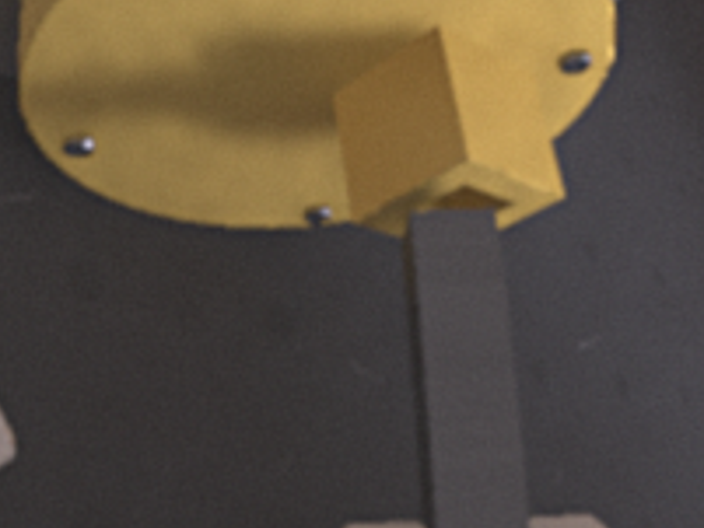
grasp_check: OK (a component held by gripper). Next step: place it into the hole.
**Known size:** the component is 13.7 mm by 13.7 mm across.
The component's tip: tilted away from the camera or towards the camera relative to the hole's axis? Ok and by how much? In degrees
2° towards
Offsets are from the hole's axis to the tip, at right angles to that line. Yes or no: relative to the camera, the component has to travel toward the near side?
No
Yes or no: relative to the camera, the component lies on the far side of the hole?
No
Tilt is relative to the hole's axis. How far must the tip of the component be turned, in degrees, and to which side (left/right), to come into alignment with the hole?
4 degrees, left
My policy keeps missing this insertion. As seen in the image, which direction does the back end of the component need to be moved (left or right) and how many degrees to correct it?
Right, 4 degrees
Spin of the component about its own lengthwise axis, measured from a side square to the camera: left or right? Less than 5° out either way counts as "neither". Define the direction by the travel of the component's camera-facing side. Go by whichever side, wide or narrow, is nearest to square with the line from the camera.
Right
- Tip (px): (446, 226)
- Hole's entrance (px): (459, 210)
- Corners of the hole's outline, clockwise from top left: (401, 217), (464, 183), (516, 203), (455, 234)
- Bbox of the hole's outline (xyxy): [401, 183, 516, 234]
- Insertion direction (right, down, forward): [-0.09, -0.91, 0.41]
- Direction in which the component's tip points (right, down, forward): [-0.04, -0.93, 0.37]
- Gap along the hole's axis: 4.1 mm
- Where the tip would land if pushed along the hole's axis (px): (442, 204)
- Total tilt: 4°
